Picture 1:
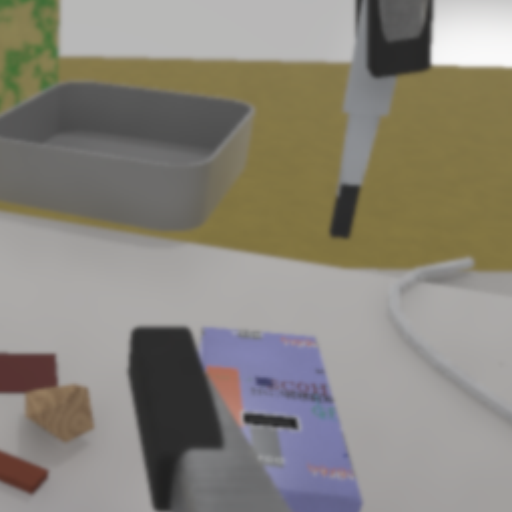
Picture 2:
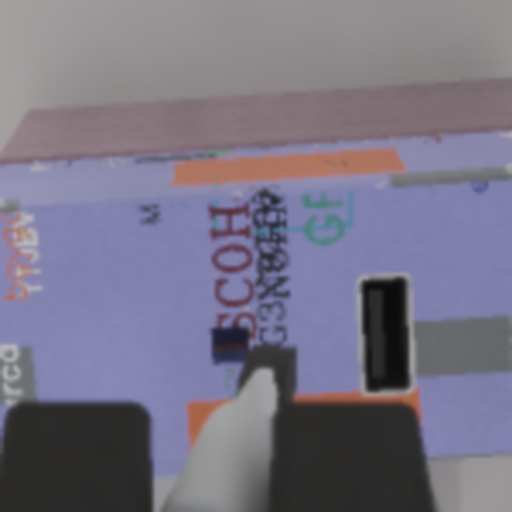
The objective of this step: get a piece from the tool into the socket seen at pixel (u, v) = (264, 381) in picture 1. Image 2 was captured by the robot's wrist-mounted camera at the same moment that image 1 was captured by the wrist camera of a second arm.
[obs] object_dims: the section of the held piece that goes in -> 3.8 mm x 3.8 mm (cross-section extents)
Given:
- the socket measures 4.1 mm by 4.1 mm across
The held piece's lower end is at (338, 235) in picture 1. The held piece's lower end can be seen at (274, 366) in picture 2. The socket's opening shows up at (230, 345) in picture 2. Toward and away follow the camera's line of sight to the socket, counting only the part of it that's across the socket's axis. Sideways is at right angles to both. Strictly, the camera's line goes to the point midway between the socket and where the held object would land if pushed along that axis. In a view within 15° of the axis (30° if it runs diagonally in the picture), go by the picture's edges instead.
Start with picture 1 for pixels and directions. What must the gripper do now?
Tilt the piece's rear end 7 degrees nearer to the camera, pivoting on its leading end. Roll it 4 degrees anticlockwise, as seen from its rear end. Shift the piece 9.1 mm to the left and 2.0 mm further from the camera. Then push it straight in.
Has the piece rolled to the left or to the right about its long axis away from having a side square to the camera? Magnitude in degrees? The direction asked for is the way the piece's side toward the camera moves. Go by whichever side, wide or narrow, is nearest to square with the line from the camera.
Can't tell exactly from this view: probably between 16 degrees left and 34 degrees right. A closer look or another angle would help.
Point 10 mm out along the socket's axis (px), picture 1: (271, 347)
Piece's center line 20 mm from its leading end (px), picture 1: (359, 140)
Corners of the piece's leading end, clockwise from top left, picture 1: (328, 232), (347, 234), (349, 239), (330, 237)
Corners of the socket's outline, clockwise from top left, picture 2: (210, 327), (248, 325), (250, 362), (212, 364)
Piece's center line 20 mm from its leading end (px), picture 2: (248, 435)
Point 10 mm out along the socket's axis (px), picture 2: (231, 369)
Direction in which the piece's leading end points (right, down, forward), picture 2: [0.13, -0.33, 0.94]
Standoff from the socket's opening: 41.2 mm
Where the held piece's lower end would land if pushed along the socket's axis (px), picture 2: (262, 264)
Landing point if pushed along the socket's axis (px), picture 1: (301, 394)
